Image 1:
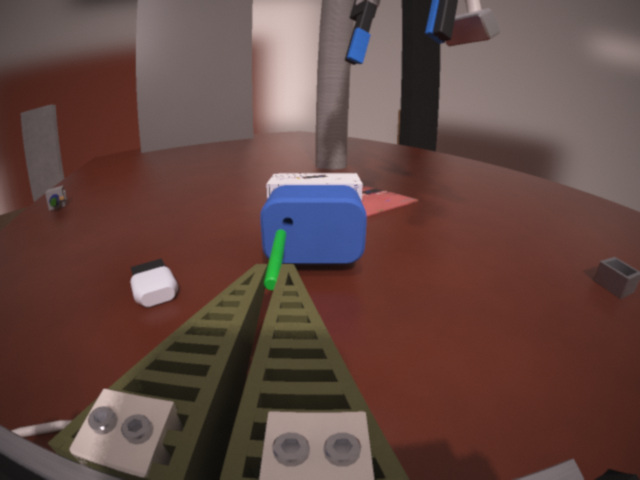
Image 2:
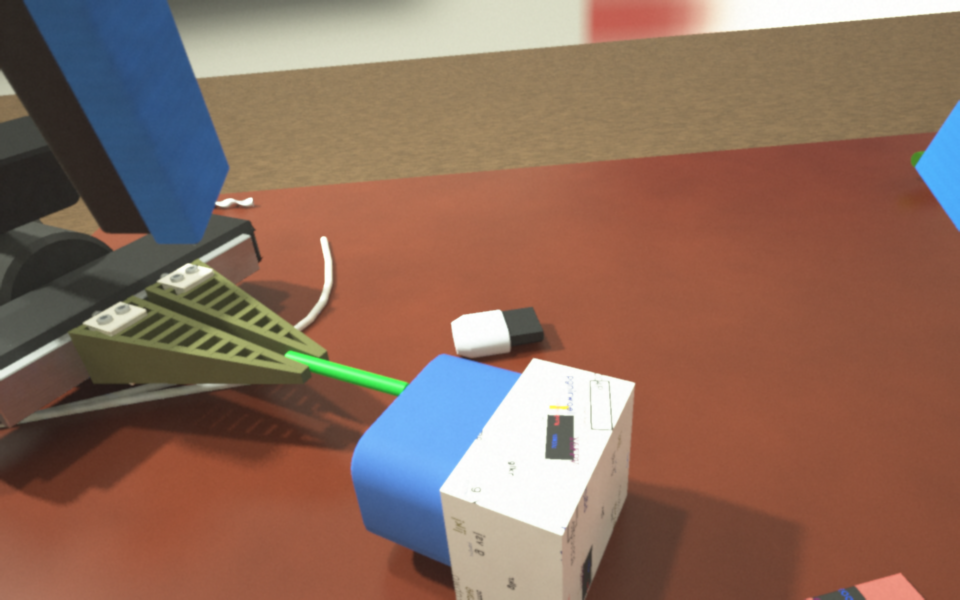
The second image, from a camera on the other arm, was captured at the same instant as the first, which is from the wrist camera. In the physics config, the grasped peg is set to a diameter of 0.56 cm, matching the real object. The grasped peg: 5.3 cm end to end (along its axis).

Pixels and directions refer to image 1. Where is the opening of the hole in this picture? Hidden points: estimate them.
(287, 222)

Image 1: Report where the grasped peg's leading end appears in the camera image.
(281, 234)

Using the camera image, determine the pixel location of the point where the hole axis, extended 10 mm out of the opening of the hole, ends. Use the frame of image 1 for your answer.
(285, 229)

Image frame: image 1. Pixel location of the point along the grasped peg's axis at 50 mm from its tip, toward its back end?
(272, 280)

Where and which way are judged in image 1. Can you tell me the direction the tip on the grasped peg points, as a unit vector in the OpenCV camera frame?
[-0.06, -0.39, 0.92]

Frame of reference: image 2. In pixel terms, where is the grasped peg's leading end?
(407, 391)

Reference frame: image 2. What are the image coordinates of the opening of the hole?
(426, 396)

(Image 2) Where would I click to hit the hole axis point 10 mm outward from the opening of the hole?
(401, 389)

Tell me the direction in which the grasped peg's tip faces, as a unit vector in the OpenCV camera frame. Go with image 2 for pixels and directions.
[0.91, 0.19, -0.38]

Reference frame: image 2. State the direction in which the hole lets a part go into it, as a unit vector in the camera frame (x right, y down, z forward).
[0.88, 0.19, -0.43]

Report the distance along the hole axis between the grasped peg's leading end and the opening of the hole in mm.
9.7 mm

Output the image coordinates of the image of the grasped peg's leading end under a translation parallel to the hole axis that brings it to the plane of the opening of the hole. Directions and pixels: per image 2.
(431, 398)

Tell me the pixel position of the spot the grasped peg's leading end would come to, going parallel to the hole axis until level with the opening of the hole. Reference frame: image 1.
(283, 227)

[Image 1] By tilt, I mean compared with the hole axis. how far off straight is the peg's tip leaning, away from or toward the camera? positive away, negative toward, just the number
+2.4°

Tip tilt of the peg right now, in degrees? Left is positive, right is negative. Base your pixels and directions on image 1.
+2.1°

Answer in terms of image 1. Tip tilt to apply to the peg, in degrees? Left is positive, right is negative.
-2.1°

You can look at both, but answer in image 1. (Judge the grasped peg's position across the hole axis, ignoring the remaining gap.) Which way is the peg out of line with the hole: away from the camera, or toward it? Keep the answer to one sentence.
It is out of line away from the camera.

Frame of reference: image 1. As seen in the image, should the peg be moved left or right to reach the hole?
Right
